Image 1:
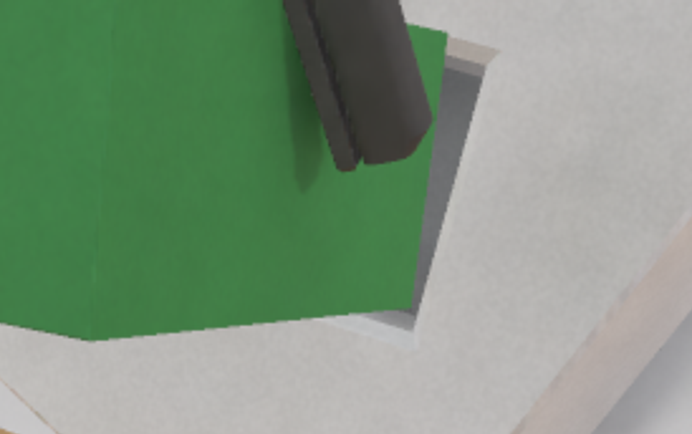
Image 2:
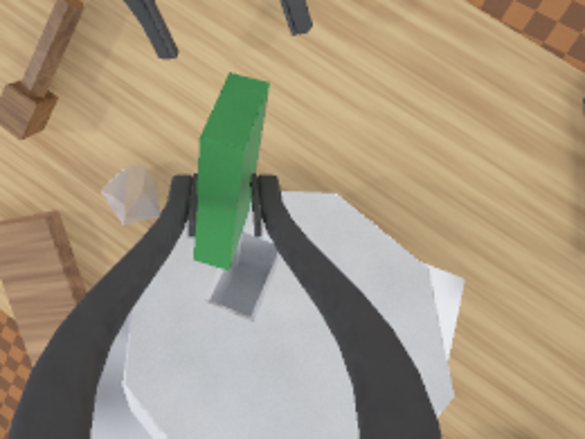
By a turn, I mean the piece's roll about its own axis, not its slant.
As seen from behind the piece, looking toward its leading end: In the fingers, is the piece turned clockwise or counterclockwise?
clockwise
